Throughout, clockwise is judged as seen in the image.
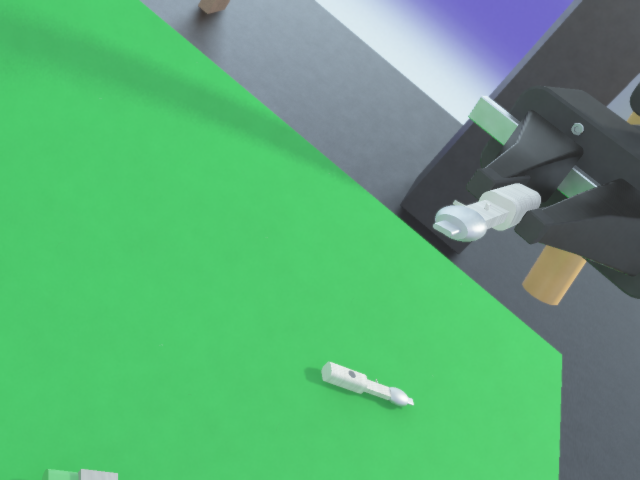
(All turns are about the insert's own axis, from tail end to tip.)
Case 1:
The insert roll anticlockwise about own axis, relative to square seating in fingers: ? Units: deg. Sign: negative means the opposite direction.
12
